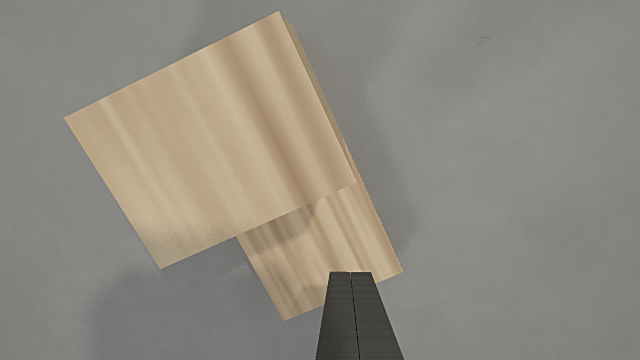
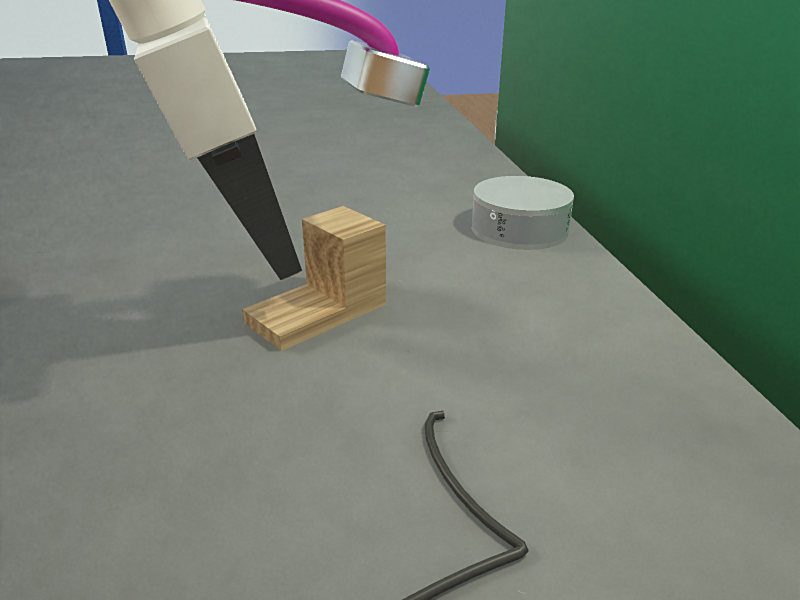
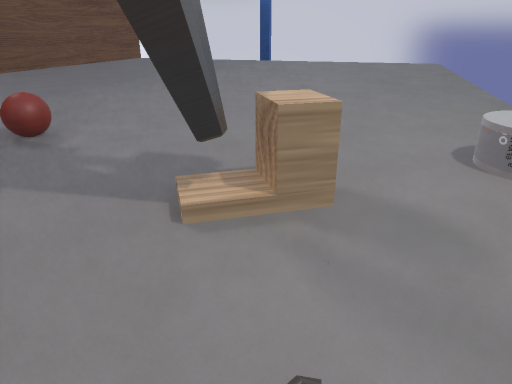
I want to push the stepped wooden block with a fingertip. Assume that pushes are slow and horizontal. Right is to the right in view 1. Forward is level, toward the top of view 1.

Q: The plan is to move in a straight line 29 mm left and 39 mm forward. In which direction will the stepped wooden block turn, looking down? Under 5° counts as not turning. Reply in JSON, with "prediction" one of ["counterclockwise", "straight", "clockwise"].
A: {"prediction": "straight"}

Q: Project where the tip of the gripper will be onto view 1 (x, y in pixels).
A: [228, 143]

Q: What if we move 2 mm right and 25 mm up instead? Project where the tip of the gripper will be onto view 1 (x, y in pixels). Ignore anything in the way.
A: [365, 348]

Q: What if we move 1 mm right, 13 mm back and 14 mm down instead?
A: [346, 299]

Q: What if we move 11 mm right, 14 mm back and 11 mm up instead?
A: [395, 359]
